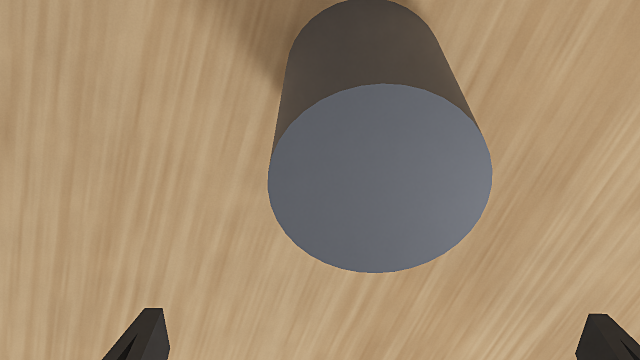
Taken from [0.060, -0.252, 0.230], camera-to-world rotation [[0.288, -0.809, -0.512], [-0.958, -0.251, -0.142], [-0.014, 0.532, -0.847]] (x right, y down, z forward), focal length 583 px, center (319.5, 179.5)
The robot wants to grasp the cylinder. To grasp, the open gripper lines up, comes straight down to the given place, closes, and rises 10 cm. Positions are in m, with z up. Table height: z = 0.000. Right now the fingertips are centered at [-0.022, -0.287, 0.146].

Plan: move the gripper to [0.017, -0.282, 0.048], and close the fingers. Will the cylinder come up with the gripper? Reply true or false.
false

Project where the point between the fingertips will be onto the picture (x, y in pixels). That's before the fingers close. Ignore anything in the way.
[378, 4]

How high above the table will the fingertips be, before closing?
0.048 m
